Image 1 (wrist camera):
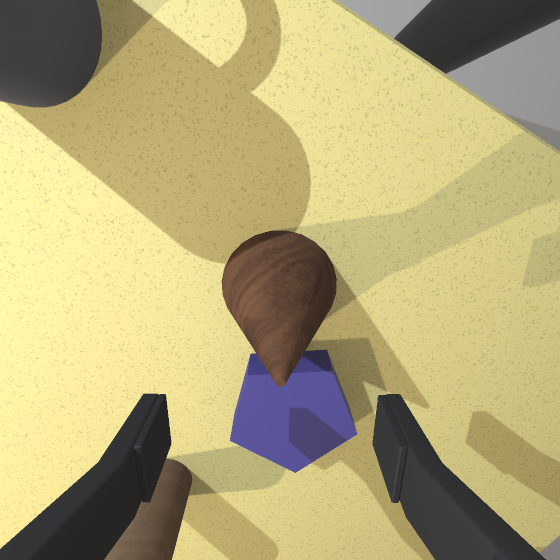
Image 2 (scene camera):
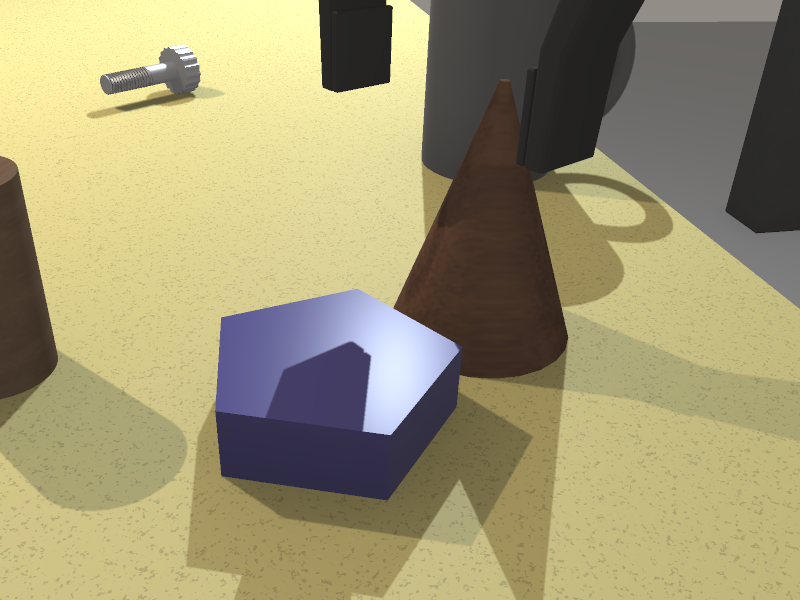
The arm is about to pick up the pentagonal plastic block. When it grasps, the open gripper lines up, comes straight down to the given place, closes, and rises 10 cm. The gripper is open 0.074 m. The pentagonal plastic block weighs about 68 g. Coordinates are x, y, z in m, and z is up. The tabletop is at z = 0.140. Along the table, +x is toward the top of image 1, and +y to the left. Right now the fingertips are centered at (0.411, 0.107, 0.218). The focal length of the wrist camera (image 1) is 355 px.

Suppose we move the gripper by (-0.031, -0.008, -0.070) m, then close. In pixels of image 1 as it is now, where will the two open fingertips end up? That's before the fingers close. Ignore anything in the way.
(224, 377) and (353, 377)

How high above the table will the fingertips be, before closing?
0.009 m

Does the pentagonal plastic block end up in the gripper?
Yes
